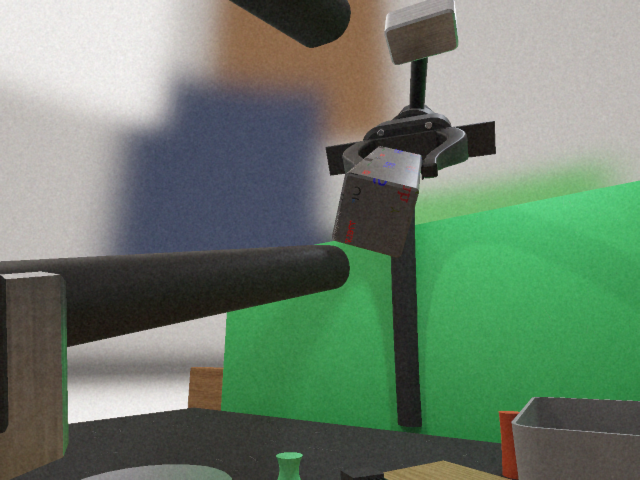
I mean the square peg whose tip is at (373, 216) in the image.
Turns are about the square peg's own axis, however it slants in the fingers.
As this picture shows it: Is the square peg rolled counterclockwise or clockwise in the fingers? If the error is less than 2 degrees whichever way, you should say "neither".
Clockwise
